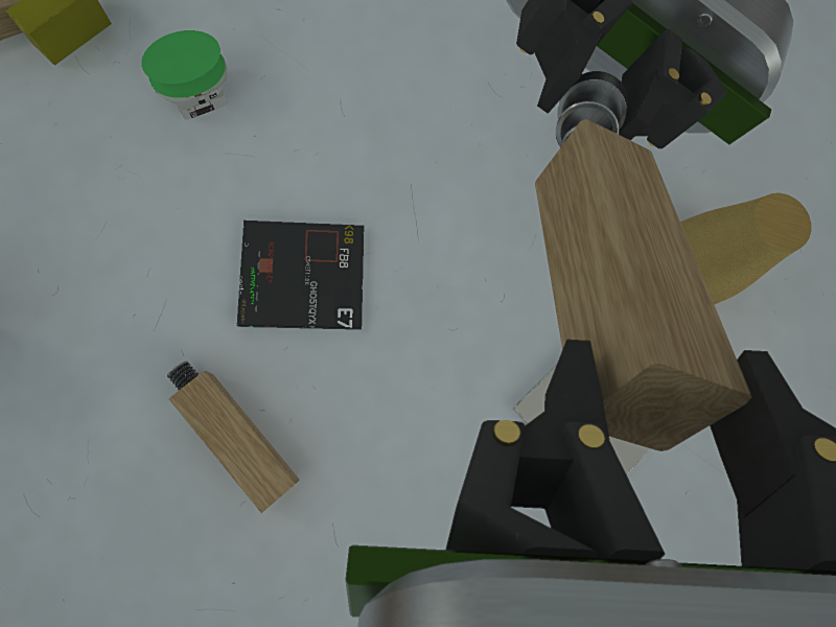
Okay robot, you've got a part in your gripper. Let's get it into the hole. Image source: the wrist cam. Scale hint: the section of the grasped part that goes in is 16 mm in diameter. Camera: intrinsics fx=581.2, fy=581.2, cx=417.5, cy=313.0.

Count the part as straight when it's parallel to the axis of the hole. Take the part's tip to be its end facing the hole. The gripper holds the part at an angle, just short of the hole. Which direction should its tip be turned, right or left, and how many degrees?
Right, 16 degrees

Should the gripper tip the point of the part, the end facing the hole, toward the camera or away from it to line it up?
Away from it
